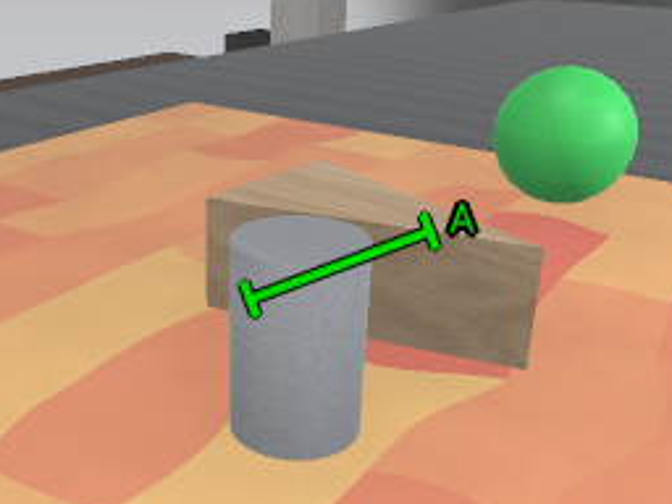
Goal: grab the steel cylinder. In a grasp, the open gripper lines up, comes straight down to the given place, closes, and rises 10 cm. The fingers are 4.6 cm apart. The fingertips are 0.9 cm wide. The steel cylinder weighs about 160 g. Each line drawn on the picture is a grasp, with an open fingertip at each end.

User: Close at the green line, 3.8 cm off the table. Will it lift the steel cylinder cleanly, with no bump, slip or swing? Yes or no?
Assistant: No
